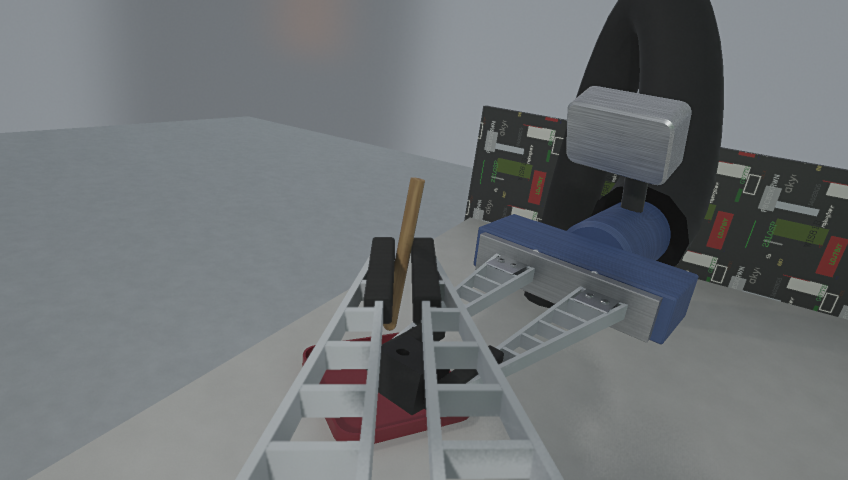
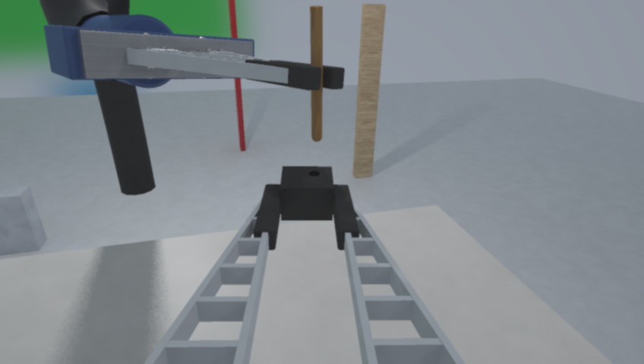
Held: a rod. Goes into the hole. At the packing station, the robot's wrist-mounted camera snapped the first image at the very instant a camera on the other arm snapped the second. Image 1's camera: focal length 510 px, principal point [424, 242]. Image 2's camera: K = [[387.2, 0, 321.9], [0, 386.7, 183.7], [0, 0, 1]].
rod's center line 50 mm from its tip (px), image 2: [316, 14]
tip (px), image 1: [388, 329]
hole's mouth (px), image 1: [403, 351]
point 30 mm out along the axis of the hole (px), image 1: [418, 274]
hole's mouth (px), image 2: [314, 173]
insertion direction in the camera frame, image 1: [-0.19, 0.94, 0.27]
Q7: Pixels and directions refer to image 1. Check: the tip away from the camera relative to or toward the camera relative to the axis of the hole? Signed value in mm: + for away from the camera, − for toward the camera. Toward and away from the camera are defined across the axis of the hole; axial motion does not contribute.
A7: -6.5
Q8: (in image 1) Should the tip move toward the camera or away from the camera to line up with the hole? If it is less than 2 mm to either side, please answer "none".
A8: away
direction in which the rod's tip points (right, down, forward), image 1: [-0.19, 0.93, 0.30]
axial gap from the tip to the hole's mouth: 10.6 mm
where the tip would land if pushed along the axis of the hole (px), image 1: [383, 357]
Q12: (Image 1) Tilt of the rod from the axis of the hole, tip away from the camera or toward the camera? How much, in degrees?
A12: away, 1.9°
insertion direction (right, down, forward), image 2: [-0.03, 0.85, 0.52]
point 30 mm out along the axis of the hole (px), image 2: [315, 105]
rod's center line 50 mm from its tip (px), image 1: [416, 187]
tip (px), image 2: [316, 141]
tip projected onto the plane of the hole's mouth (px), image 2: [316, 163]
